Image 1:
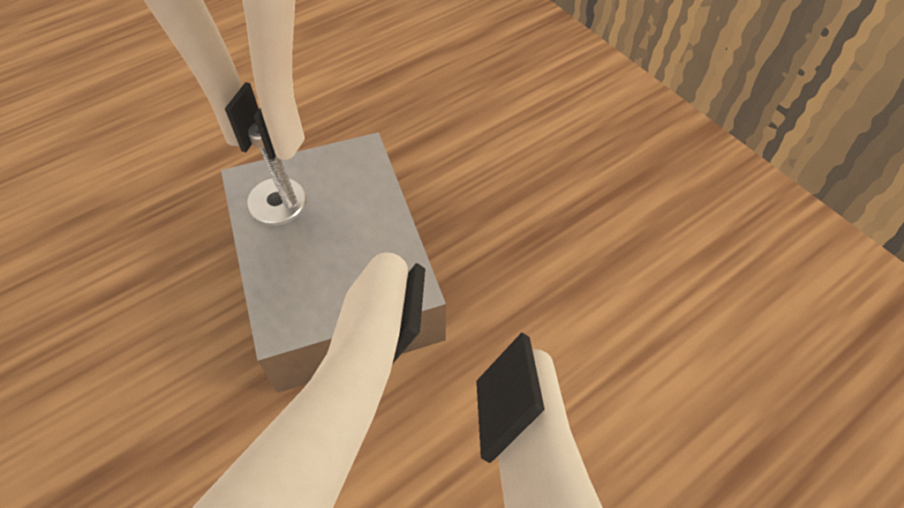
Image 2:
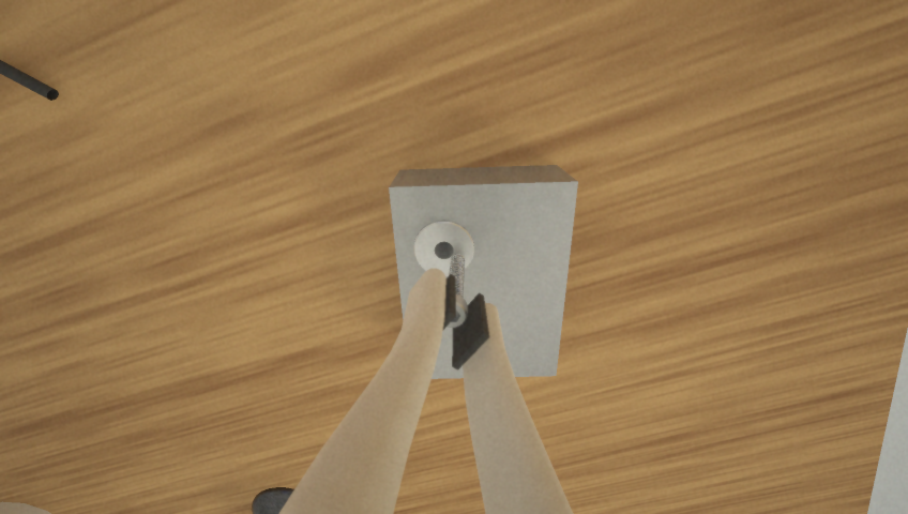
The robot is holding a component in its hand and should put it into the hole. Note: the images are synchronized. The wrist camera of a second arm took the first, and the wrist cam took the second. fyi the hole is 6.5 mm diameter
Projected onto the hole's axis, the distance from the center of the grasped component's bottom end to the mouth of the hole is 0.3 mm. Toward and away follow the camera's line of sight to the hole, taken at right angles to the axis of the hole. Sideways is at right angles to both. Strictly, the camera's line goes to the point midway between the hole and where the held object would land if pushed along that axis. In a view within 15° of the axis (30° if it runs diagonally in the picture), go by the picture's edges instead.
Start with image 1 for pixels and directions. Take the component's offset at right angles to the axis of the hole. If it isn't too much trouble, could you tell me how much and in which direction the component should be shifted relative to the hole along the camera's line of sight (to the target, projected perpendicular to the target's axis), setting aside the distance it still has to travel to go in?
4.0 mm away from the camera
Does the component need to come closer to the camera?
No.
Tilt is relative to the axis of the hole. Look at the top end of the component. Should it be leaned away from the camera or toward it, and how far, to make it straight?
Toward the camera, 3 degrees
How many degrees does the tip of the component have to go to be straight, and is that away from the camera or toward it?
3°, away from the camera
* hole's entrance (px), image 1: (275, 198)
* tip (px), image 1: (290, 202)
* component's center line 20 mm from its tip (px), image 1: (274, 163)
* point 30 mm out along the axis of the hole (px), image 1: (254, 138)
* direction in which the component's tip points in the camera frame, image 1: [0.05, 0.57, 0.82]
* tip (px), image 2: (458, 260)
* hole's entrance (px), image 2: (444, 250)
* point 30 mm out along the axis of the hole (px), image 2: (441, 297)
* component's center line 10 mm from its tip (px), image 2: (456, 273)
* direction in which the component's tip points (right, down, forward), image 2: [0.05, -0.39, 0.92]
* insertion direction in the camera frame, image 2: [0.00, -0.42, 0.91]
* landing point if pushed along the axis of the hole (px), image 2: (458, 260)
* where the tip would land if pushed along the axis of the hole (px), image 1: (291, 203)
